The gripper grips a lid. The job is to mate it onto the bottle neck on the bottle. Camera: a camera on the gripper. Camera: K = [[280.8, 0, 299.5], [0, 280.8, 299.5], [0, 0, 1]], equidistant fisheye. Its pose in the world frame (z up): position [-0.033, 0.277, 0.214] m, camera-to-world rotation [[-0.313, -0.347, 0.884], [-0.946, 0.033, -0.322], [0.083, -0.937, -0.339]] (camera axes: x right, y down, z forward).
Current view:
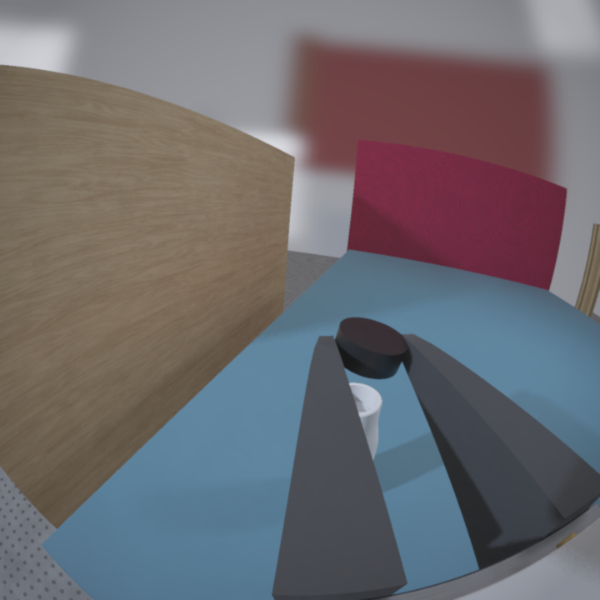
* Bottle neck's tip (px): [355, 398]
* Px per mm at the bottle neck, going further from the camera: 1.0
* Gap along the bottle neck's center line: 34.9 mm
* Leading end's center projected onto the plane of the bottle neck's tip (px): [358, 406]
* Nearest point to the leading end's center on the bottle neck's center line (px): [362, 350]
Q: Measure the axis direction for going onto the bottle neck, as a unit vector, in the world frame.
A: [-0.02, -0.08, -1.00]
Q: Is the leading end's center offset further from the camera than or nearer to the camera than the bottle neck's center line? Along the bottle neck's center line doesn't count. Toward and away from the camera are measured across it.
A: Nearer
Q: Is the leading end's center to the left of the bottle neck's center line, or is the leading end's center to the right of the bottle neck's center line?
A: Right
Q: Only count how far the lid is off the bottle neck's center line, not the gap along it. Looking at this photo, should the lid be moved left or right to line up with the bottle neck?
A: It should be moved left.
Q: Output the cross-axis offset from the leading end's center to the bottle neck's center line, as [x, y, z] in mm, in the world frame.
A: [7.7, -2.2, 0.0]
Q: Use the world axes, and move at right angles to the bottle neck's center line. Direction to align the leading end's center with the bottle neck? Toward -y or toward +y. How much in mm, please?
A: 2.2 mm -y
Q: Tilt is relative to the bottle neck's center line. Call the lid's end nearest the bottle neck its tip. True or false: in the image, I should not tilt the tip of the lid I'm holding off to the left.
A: True
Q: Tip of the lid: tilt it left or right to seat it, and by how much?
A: Right by 12.3°
